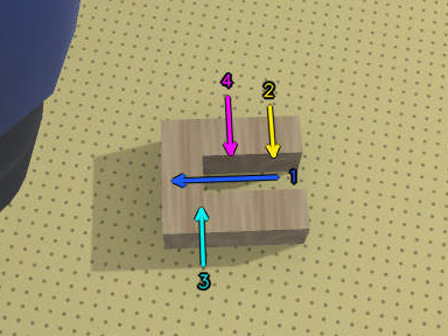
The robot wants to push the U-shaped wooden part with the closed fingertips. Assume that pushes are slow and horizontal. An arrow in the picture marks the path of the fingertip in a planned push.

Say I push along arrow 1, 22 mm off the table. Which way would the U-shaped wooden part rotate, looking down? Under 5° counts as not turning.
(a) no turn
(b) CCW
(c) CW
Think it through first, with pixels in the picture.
The push goes from (277, 177) to (174, 180).
In the picture, it goes mostly left.
The center of mass is at (226, 182).
The push's line passes through the center of mass.
Pushing left, through the center of mass, slides it with almost no turn.
Answer: a
